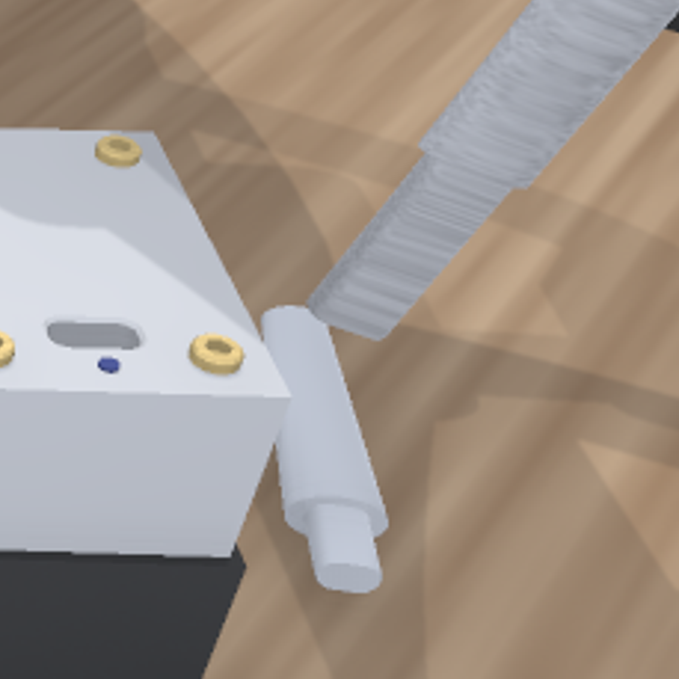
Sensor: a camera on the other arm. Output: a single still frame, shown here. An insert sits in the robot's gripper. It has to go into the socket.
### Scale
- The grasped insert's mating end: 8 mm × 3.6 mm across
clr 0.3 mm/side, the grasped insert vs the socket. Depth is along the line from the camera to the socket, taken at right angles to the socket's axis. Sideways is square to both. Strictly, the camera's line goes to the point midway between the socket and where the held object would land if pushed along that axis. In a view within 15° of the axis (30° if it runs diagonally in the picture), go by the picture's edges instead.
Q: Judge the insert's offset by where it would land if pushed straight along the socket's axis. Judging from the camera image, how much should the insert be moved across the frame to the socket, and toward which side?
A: 20.8 mm toward the left

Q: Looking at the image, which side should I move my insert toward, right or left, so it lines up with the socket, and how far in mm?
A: Left, 20.8 mm
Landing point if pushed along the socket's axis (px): (339, 331)

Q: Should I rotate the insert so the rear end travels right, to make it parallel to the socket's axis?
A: No

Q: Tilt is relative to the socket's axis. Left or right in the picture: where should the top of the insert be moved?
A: Left
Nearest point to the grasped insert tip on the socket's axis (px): (97, 321)

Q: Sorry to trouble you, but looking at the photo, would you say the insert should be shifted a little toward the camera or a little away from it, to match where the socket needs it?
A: toward

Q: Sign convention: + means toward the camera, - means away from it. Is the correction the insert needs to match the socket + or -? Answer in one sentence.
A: The correction is +.
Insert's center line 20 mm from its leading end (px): (481, 154)

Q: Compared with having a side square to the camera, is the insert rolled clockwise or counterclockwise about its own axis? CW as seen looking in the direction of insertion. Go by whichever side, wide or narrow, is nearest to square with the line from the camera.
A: Counterclockwise
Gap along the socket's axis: 1.3 mm
